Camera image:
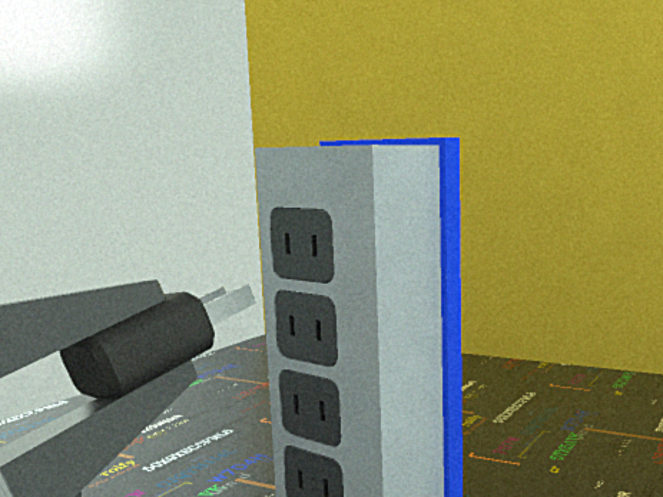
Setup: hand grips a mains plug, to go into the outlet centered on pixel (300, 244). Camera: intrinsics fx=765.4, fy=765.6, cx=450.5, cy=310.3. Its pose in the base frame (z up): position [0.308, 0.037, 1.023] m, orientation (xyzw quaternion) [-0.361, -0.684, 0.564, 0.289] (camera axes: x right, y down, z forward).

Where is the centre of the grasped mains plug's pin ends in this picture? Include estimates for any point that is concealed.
(238, 294)
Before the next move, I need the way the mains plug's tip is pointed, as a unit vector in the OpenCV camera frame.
[0.57, -0.40, 0.72]
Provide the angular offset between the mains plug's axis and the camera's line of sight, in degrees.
56 deg
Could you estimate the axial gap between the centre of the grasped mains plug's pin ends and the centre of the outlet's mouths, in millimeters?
26.0 mm
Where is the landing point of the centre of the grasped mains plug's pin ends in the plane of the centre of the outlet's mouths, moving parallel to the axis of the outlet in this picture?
(303, 282)
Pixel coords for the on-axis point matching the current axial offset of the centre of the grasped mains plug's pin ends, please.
(235, 253)
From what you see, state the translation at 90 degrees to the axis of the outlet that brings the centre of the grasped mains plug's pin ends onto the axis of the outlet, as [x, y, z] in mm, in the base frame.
[0.0, -0.1, 12.6]
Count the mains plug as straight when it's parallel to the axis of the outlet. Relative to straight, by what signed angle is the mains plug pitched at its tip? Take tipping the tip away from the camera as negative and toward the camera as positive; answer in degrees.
+2°
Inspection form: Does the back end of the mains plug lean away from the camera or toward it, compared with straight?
The back end leans 2° away from the camera.
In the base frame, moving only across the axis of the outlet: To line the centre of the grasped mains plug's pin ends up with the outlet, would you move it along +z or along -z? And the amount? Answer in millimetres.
+z, 12.6 mm
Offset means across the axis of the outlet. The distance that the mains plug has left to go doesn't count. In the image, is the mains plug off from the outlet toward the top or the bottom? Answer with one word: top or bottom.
bottom
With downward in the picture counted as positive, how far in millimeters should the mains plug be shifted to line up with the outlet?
-12.4 mm
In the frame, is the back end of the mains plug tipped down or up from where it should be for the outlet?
down
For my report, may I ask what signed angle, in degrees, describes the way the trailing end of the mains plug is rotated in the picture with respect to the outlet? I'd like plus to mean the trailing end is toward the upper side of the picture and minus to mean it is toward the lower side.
-14°
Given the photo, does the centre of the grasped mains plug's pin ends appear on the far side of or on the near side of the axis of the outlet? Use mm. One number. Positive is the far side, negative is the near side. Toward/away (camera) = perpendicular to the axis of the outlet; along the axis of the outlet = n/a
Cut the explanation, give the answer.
2.1
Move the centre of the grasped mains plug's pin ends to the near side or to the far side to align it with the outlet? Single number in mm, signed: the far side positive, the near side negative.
-2.1
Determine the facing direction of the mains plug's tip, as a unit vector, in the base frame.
[-0.97, 0.02, 0.24]
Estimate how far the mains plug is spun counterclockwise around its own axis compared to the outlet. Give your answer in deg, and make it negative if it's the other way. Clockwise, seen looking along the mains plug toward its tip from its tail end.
9
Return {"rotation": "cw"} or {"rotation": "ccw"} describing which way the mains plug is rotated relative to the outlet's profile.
{"rotation": "ccw"}
